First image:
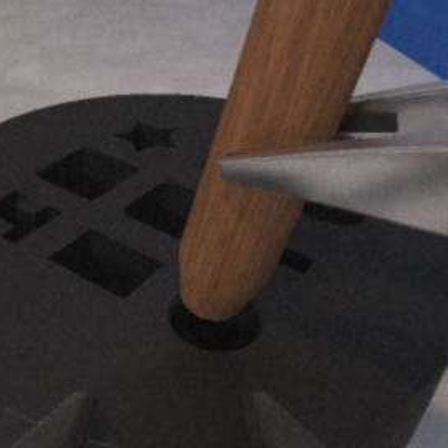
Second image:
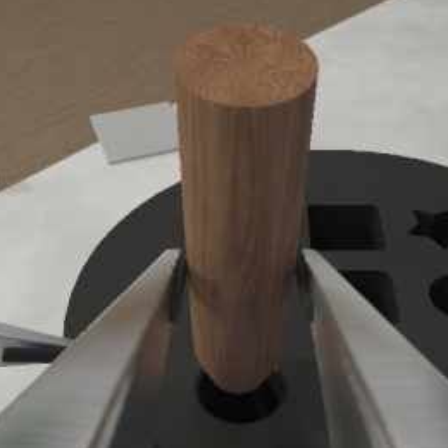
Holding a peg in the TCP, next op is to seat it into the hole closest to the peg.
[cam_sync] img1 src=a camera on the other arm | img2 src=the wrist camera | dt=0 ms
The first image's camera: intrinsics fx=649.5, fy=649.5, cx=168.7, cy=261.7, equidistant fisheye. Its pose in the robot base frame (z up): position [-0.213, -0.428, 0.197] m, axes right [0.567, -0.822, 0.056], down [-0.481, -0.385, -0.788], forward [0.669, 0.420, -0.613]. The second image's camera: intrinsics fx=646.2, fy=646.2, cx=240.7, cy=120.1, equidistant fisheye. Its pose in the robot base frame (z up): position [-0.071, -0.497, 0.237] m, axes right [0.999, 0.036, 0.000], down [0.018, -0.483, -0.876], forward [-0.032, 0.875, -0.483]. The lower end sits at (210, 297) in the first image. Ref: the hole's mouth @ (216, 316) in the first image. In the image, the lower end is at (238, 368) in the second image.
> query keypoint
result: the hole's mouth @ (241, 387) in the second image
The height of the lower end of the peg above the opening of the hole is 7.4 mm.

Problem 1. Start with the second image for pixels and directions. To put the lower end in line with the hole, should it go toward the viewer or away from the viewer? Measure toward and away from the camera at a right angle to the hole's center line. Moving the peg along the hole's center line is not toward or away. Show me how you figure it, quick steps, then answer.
The second image: lower end at (238, 368), hole at (241, 387)
The first image: lower end at (210, 297), hole at (216, 316)
Let g be the gap along the axis, d the offset away from the second image's camera, and s the offset to the right in the second image
s ≈ -0.9 mm
In the second image it looks 6.4 mm out along the axis: 0.61 g + 0.79 d = 6.4
In the first image it looks -2.6 mm across the axis (right is positive): -0.92 d + 0.4 s = -2.6
Solving: g = 7.3 mm, d = 2.4 mm
=> toward

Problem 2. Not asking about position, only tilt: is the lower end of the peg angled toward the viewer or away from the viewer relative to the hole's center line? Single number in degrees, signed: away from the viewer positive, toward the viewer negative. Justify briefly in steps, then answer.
If it were straight, the peg would be seen about 39° from end-on
It's seen about 28° from end-on
Its tail end leans 39 - 28 = 11° toward the viewer, so its lower end points away from the viewer
=> 11

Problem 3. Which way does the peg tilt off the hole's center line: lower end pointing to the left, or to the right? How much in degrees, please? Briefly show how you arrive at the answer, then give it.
Lower end at (238, 368)
50 mm back along its center line: (240, 281)
If it were straight, that would be at (237, 256)
The difference has a component of 2.8 px to the right
At about 3.62 px/mm, that's 2.8 / 3.62 = 0.8 mm
Its tail end leans asin(0.8 / 50) = 1° that way, so its lower end points to the left
=> left, 1°
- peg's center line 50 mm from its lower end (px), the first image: (261, 167)
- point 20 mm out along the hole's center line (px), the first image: (223, 266)
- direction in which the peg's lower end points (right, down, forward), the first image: [-0.22, 0.71, 0.67]
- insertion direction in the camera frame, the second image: [0.00, 0.88, 0.48]
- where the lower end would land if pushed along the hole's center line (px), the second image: (238, 381)
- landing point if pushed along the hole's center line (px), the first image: (208, 315)
